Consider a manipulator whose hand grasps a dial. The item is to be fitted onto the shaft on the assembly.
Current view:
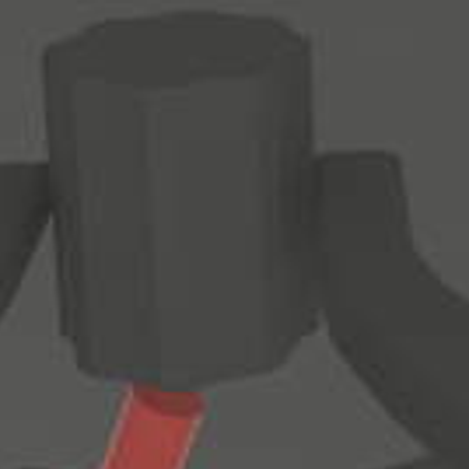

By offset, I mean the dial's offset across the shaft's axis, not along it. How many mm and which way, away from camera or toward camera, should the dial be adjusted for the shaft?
1.2 mm toward the camera.
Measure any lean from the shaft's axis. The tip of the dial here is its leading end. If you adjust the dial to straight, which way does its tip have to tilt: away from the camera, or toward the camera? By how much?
Toward the camera, 3 degrees
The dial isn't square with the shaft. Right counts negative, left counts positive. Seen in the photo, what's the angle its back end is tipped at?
21°
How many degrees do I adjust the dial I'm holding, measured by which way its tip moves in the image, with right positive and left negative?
-21°
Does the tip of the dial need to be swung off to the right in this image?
No.
